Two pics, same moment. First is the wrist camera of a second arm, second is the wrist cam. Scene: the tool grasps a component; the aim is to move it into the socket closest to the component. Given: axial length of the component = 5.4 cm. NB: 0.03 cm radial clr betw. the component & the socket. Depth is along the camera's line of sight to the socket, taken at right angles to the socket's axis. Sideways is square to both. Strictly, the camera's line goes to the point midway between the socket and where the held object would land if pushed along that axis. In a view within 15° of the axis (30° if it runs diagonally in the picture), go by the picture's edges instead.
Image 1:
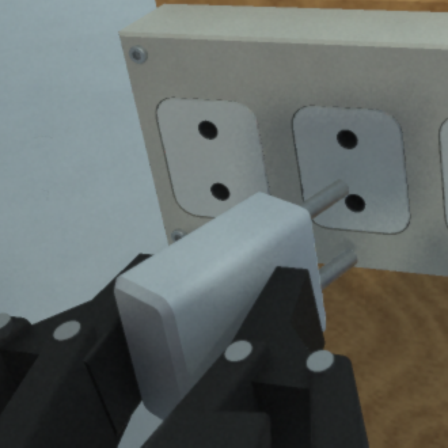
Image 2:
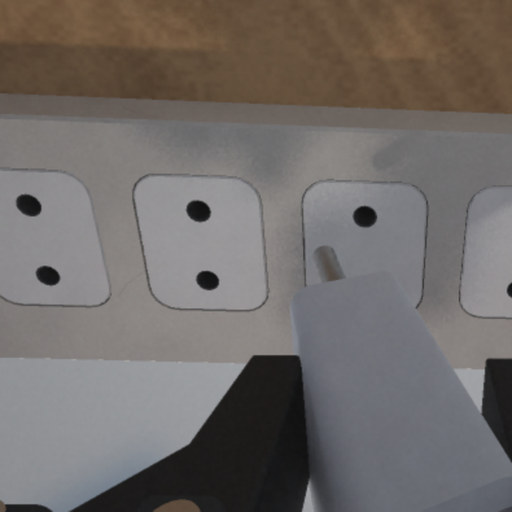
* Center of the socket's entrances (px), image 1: (351, 171)
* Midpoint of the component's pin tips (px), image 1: (347, 221)
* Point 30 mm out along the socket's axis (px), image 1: (304, 239)
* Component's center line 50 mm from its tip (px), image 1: (171, 348)
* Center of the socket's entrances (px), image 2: (364, 252)
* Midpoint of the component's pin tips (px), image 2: (324, 295)
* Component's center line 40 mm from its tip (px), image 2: (391, 485)
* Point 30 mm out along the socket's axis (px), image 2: (350, 336)
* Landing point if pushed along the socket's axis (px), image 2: (338, 246)
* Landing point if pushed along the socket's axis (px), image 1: (375, 178)
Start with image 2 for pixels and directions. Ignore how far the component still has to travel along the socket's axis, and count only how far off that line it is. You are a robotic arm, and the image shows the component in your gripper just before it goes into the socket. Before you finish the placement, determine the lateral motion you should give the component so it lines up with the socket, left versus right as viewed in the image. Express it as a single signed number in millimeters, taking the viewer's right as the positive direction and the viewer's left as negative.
+6.5 mm
